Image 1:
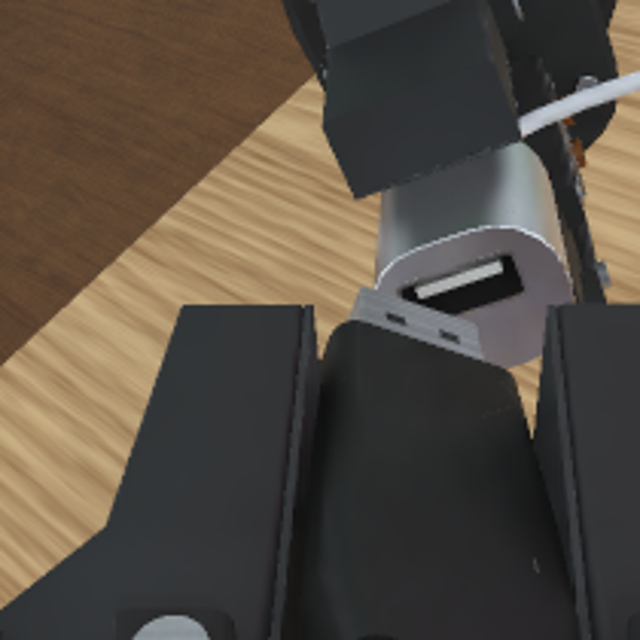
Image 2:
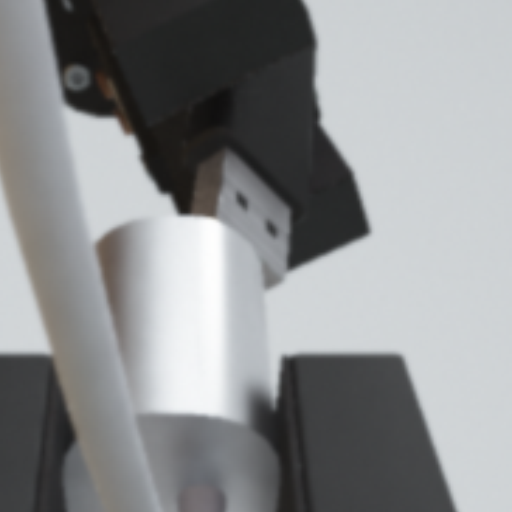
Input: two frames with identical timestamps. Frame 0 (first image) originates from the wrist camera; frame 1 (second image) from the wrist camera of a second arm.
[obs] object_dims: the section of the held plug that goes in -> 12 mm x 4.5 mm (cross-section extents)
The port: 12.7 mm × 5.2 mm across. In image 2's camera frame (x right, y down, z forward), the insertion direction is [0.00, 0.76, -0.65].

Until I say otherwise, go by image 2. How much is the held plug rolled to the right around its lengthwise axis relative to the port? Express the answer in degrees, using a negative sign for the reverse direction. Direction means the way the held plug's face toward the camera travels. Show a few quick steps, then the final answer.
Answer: Across its tip, its midline runs from (222, 268) to (253, 251)
Matched to the port, that would run from (217, 258) to (257, 261)
So it's rolled about 43° to the left
So: -43
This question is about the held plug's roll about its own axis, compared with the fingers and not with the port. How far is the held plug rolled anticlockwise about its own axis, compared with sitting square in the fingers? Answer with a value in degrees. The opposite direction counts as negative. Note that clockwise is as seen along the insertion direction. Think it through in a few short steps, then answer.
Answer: Across its tip, its midline runs from (222, 268) to (253, 251)
Square in the fingers, that would run from (218, 264) to (256, 256)
So it's rolled about 21° clockwise
So: -21
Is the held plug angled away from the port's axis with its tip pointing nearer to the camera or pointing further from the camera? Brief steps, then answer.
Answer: Tip at (237, 260)
30 mm back along its center line: (255, 91)
If it were straight, that would be at (227, 112)
The difference has a component of 20.8 px nearer to the camera
At about 6.98 px/mm, that's 20.8 / 6.98 = 3.0 mm
Its rear end leans asin(3.0 / 30) = 6° that way, so its tip points further from the camera
So: Further
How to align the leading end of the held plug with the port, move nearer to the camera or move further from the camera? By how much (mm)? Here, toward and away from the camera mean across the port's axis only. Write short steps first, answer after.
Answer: Image 2: tip at (237, 260), port at (196, 305)
Image 1: tip at (411, 324), port at (462, 290)
Let g be the gap along the axis, d the offset away from image 2's camera, and s the offset to the right in image 2
s ≈ 4.5 mm
In image 2 it looks 4.9 mm out along the axis: 0.66 g - 0.75 d + 0.02 s = 4.9
In image 1 it looks -5.1 mm across the axis (right is positive): -0.97 d - 0.24 s = -5.1
Solving: g = 12.0 mm, d = 4.1 mm
So: Nearer, 4.1 mm
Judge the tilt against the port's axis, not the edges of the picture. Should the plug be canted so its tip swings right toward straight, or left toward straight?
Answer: Right
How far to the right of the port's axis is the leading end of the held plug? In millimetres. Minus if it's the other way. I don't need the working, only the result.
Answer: 4.5
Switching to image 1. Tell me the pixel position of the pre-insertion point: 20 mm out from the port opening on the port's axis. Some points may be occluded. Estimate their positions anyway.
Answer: (467, 399)
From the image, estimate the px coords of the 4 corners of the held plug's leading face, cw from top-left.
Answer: (361, 284), (476, 323), (459, 362), (345, 324)
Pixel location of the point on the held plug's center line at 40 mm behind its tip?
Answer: (438, 567)
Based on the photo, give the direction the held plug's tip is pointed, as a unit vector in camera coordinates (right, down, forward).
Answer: [-0.06, -0.46, 0.89]
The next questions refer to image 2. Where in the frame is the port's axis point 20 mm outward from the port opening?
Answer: (193, 188)
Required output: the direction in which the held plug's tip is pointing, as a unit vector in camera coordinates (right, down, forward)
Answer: [-0.11, 0.82, -0.57]
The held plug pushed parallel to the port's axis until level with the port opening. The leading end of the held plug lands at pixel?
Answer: (242, 333)
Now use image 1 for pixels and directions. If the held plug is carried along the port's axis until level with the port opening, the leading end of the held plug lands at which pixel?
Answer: (412, 265)
